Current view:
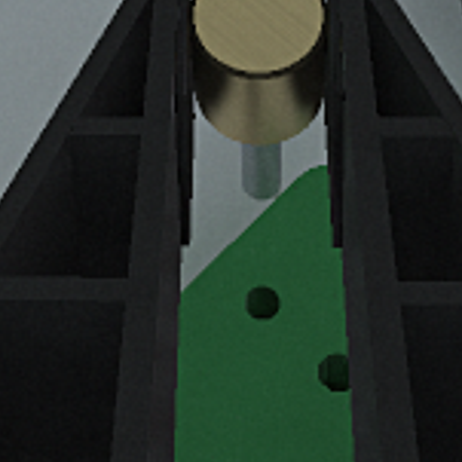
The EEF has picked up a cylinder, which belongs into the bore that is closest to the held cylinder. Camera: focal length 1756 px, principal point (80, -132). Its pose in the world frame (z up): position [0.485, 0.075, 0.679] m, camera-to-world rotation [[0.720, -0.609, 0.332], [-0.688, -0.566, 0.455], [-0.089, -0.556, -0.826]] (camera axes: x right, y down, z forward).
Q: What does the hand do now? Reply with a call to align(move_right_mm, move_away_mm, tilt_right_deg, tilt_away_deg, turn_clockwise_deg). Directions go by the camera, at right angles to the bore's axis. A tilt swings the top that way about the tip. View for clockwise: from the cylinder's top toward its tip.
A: align(0.0, 0.1, 0, 0, 0)
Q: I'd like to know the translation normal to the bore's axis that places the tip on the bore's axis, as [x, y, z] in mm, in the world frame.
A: [0.0, 0.1, 0.0]
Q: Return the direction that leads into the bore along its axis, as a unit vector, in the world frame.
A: [0.00, 0.00, -1.00]
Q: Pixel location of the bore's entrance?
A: (262, 303)
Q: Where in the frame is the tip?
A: (261, 184)
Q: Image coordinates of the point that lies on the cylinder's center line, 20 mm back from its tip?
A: (259, 101)
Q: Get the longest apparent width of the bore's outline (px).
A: 36
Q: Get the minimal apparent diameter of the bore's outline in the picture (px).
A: 34
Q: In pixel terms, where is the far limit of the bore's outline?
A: (262, 286)
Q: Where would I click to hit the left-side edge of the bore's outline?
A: (244, 302)
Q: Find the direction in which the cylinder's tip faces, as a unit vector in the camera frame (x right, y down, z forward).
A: [0.09, 0.56, 0.83]
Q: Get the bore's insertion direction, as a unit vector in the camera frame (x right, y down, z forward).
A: [0.09, 0.56, 0.83]
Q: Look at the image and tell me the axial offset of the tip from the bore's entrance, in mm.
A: 37
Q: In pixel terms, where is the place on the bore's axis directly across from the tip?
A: (260, 183)
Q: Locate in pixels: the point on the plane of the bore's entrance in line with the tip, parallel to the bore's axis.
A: (262, 303)
